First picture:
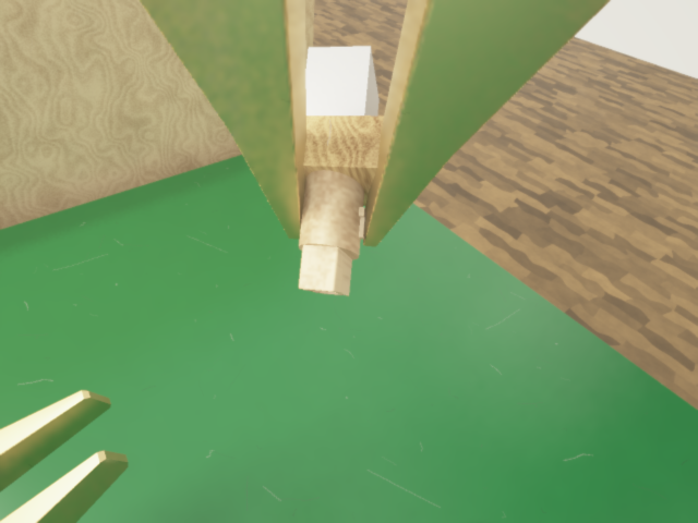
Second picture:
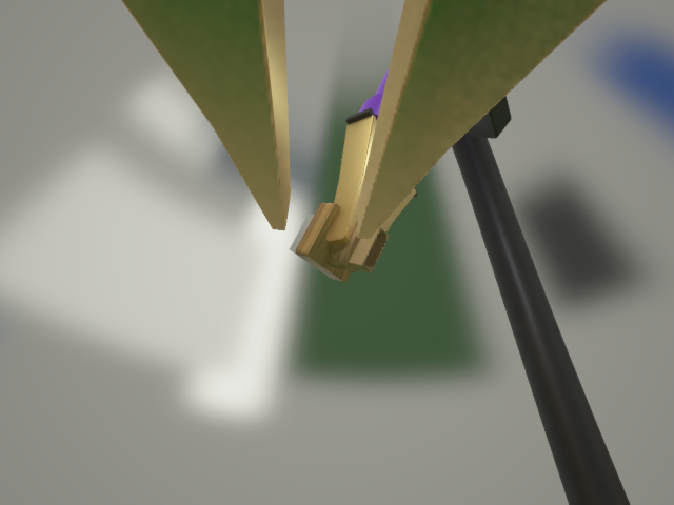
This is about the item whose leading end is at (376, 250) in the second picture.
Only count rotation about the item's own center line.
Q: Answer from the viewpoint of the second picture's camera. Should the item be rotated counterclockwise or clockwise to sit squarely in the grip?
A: clockwise

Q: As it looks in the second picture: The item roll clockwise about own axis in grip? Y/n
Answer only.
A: no

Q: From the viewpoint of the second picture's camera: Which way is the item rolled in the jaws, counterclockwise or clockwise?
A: counterclockwise

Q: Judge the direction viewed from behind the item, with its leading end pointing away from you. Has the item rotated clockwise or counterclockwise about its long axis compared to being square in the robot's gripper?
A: clockwise
